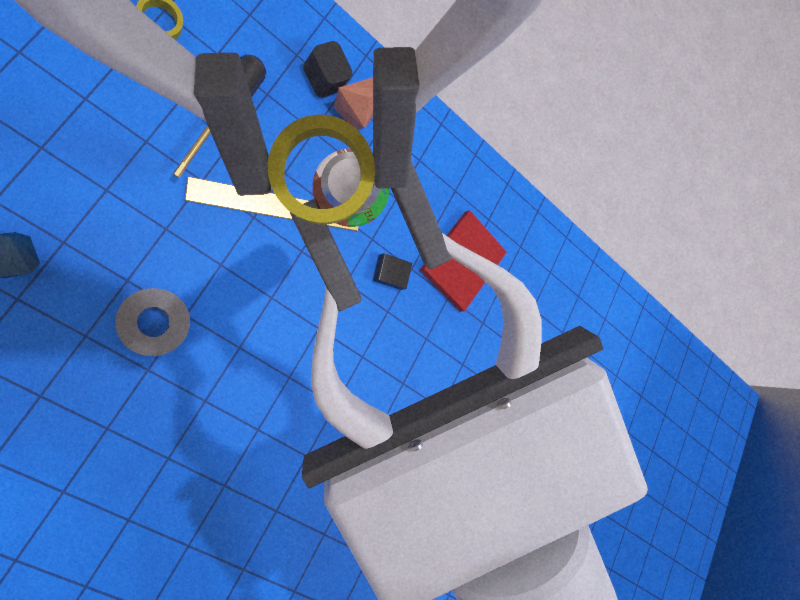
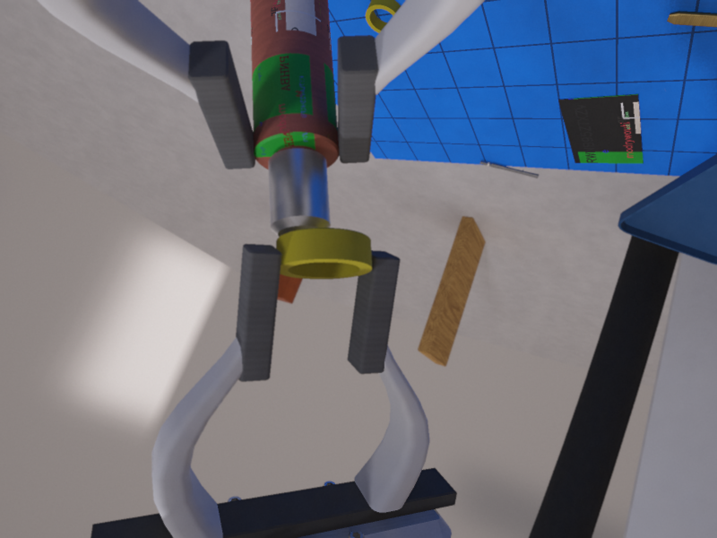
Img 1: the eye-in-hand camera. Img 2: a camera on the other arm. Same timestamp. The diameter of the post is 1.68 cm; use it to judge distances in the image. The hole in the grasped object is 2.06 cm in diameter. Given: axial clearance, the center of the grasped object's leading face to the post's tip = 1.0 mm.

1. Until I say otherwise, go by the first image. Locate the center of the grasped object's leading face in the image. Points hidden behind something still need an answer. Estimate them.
(322, 174)
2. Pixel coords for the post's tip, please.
(351, 182)
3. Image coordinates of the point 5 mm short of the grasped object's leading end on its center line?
(322, 171)
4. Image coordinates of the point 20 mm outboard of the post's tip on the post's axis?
(351, 175)
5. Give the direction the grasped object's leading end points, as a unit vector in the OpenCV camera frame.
[-0.11, -0.07, 0.99]
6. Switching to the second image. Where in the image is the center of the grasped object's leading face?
(323, 241)
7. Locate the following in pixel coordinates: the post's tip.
(301, 233)
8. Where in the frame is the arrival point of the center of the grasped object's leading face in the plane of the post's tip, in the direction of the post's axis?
(323, 238)
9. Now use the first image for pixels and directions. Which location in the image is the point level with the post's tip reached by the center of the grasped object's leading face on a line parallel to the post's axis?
(323, 174)
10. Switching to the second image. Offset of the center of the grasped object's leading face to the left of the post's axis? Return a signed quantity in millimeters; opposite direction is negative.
-6.4
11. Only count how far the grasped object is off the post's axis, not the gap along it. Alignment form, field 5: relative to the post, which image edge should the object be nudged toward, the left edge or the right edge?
Left edge
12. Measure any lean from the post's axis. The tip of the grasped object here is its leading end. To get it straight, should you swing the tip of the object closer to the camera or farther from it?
farther
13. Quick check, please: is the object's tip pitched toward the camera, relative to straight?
Yes
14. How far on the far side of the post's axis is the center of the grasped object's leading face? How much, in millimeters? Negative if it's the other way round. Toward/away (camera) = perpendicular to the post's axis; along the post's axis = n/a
4.8
